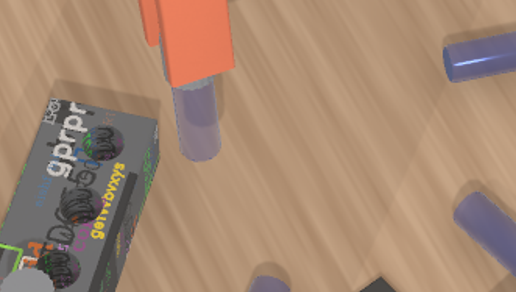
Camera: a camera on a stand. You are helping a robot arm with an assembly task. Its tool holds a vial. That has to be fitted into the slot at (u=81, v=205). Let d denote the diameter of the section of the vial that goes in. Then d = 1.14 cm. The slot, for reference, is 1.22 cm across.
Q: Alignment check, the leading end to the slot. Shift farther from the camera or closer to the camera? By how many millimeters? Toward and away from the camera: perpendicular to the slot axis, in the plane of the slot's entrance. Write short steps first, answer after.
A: Leading end at [200, 148], slot at [81, 205]
Gap along the axis ≈ 11.5 mm
Pushed straight in, it lands at [201, 171]
Its miss has a component of 23.1 px farther from the camera
Scale that way ≈ 3.03 px/mm
Offset = 23.1 / 3.03 = 7.6 mm
So: Closer, 7.6 mm
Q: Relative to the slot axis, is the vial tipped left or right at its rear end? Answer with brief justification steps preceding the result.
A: Leading end at [200, 148]
20 mm back along its center line: [193, 95]
If it were straight, that would be at [198, 106]
The difference has a component of 4.0 px left
At about 3.74 px/mm, that's 4.0 / 3.74 = 1.1 mm
Its rear end leans asin(1.1 / 20) = 3° that way, so its leading end points right
So: Left
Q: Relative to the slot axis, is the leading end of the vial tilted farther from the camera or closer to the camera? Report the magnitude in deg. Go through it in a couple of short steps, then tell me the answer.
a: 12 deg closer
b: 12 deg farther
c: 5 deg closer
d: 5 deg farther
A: If it were straight, the vial would be seen about 34° from end-on
It's seen about 46° from end-on
Its rear end leans 46 - 34 = 12° farther from the camera, so its leading end points closer to the camera
So: a
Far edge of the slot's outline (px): [80, 186]
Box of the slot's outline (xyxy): [59, 186, 103, 223]
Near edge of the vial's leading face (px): [202, 161]
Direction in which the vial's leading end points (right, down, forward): [0.12, 0.75, 0.66]
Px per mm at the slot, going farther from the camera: 3.1
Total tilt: 12 deg
